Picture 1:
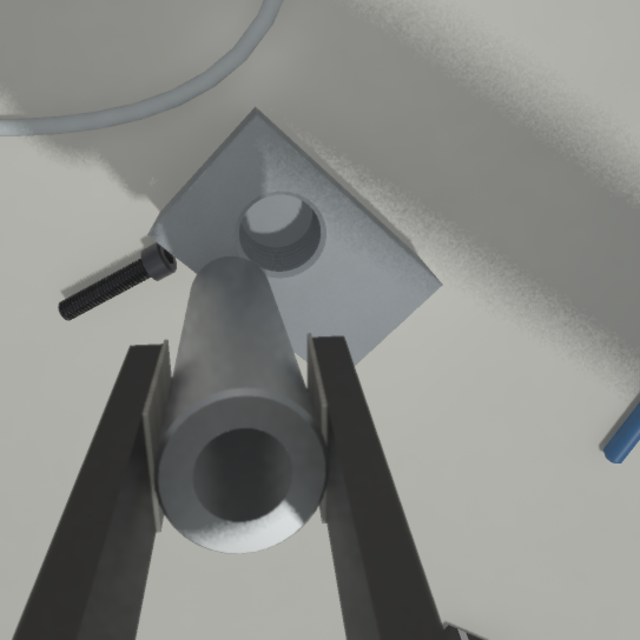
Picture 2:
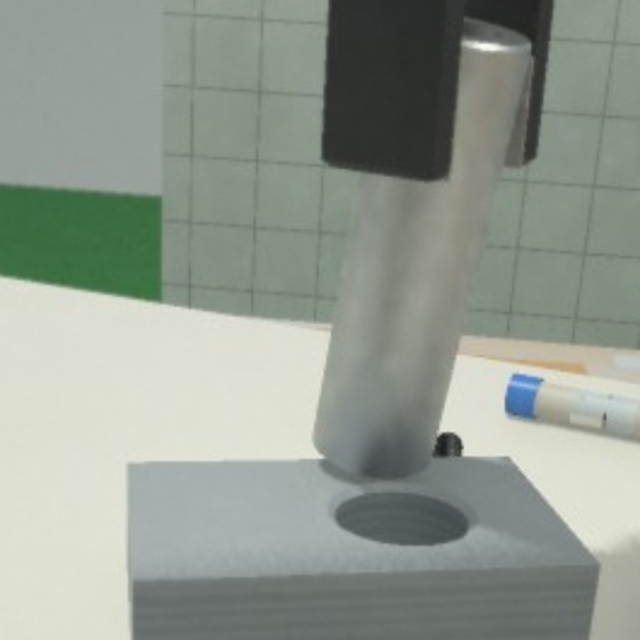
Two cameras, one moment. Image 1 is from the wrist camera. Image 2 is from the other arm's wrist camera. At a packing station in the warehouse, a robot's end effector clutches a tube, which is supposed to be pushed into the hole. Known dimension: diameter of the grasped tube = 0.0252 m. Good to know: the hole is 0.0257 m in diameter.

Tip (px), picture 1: (230, 296)
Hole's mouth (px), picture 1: (280, 235)
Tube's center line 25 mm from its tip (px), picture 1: (232, 325)
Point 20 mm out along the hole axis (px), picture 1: (285, 261)
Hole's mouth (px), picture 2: (402, 512)
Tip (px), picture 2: (372, 445)
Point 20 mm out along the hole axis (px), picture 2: (411, 412)
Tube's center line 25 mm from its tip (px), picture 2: (395, 337)
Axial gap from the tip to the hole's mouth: 0.4 cm
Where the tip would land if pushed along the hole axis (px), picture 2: (370, 463)
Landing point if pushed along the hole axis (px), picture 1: (231, 290)
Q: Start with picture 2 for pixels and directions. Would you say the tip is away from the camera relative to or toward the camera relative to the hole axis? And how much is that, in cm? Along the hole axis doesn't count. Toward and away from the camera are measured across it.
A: 2.3 cm away
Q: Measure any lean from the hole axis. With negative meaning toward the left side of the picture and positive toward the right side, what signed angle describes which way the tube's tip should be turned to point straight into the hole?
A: +7°
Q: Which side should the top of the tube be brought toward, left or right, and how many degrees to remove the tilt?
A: Left, 7°
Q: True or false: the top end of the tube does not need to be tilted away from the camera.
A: False
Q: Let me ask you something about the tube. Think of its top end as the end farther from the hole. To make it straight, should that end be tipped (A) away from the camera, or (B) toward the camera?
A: A
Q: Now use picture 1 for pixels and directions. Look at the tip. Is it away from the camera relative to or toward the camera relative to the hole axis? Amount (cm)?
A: 1.8 cm away
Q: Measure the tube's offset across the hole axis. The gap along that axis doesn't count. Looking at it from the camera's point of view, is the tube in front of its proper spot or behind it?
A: behind
